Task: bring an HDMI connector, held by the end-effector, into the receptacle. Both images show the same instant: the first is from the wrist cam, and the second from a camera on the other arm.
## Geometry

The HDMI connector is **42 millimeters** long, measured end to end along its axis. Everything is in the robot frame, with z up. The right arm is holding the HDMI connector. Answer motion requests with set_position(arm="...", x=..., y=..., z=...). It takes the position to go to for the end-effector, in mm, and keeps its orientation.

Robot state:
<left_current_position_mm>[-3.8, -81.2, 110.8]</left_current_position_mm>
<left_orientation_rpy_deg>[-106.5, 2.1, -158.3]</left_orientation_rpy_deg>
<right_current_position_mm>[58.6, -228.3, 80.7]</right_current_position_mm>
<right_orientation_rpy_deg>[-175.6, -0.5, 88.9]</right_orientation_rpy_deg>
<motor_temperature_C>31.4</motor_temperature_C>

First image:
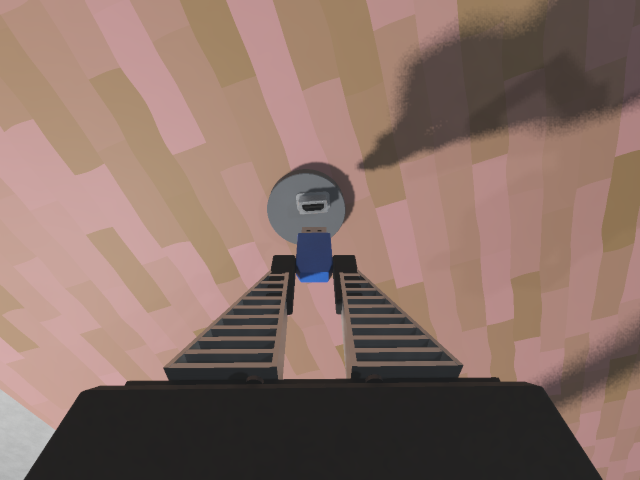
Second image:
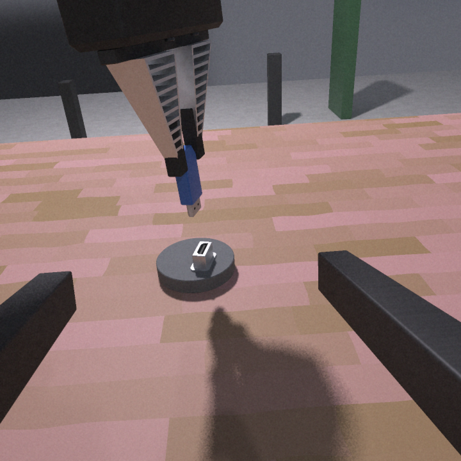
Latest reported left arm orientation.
[-106.5, 2.1, -158.3]
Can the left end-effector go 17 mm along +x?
set_position(arm="left", x=13.2, y=-81.2, z=110.8)
